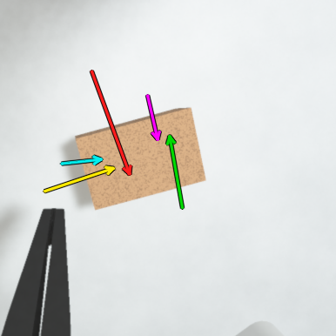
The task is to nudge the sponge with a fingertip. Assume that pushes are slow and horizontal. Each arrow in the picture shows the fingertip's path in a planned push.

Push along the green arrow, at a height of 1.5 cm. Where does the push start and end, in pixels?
From (182, 207) to (169, 136)

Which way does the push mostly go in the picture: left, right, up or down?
up

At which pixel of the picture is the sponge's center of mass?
(137, 157)

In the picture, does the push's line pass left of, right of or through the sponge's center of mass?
Right of it

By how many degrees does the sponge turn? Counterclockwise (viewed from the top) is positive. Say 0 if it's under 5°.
36
